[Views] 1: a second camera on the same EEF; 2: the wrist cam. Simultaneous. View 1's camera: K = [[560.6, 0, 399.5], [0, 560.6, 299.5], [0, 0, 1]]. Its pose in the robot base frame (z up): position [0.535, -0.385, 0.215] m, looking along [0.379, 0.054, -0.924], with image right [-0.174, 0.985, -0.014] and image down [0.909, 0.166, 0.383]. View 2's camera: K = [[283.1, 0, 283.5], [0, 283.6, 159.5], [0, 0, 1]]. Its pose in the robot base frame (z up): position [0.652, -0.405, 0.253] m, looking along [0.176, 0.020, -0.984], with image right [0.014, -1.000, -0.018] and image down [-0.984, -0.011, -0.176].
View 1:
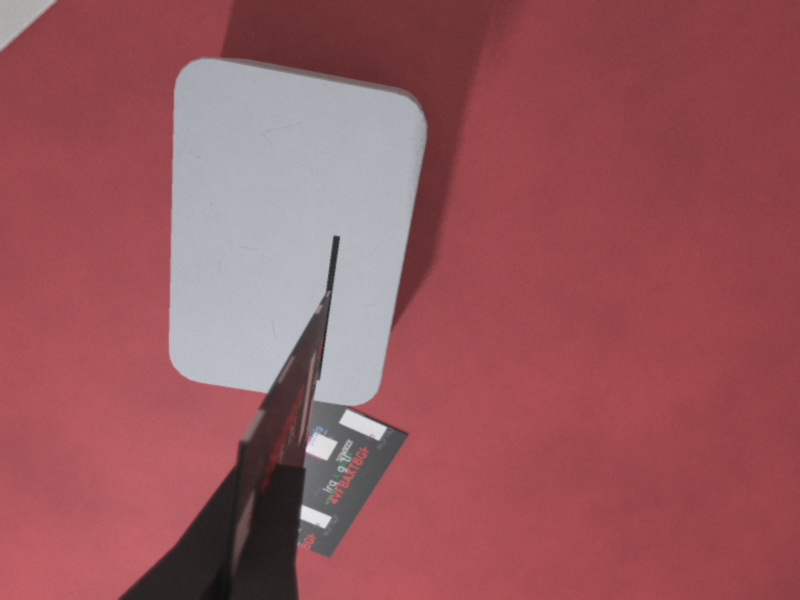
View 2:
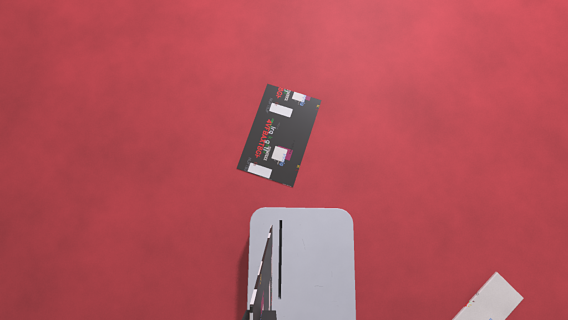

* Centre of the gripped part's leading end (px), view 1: x=313, y=388
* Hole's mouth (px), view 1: x=326, y=311
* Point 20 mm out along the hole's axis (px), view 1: x=317, y=337
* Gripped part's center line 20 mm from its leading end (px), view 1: x=302, y=420
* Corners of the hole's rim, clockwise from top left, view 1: x=333, y=235, x=340, y=236, x=320, y=380, x=313, y=379
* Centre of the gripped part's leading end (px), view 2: x=271, y=272
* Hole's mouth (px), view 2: x=280, y=258
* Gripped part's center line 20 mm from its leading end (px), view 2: x=268, y=289
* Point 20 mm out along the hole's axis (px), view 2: x=279, y=263
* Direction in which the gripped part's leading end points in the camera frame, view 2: [0.02, -0.01, 1.00]
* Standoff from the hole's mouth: 49.1 mm
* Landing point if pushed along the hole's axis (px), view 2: x=275, y=258
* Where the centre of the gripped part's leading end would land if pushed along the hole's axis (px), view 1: x=335, y=313
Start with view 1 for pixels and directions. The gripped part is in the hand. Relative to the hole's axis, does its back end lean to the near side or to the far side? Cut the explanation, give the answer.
Near side
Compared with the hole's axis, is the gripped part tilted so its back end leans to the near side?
Yes
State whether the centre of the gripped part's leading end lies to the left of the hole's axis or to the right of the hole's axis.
Right
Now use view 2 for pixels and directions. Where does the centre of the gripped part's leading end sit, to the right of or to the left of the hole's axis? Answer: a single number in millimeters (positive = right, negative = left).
-3.4
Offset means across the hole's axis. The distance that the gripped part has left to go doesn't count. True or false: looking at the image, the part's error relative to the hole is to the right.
False
